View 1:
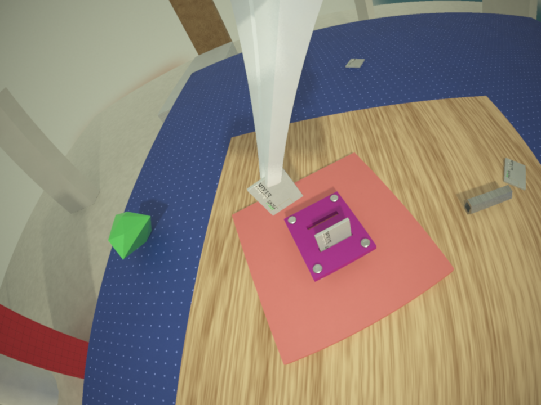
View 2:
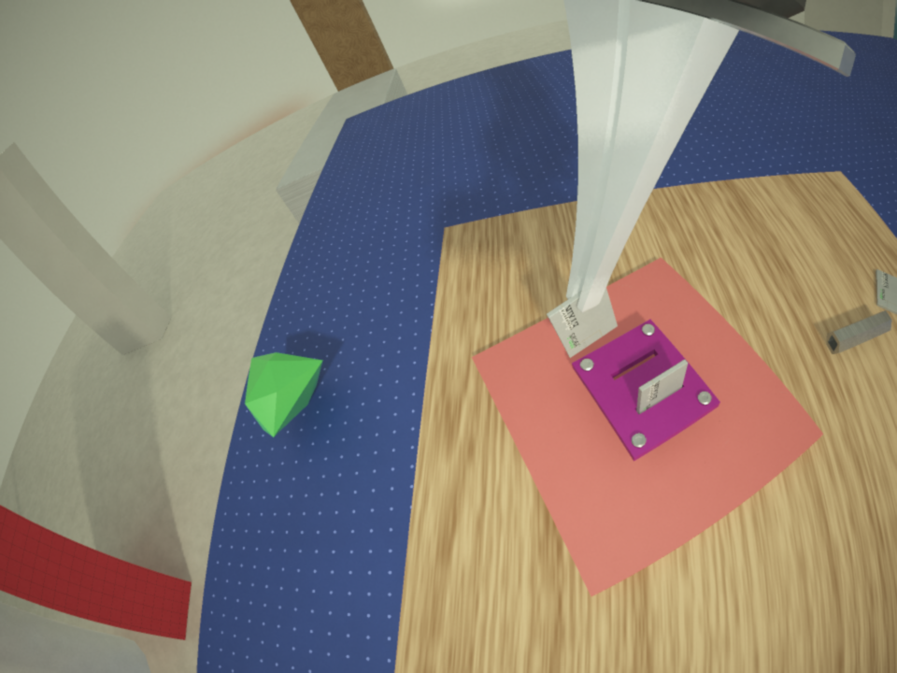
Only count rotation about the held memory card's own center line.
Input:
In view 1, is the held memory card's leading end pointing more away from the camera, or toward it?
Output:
Away

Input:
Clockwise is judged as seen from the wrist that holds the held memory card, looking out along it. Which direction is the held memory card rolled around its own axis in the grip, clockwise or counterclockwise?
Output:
Clockwise

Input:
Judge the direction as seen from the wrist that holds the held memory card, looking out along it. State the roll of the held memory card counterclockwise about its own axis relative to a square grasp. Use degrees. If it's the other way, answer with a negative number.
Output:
-8.6

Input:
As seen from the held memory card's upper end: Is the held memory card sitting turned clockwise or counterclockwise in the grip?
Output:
Clockwise

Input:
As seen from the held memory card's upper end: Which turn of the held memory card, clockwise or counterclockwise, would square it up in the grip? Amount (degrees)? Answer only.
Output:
8.6° counterclockwise
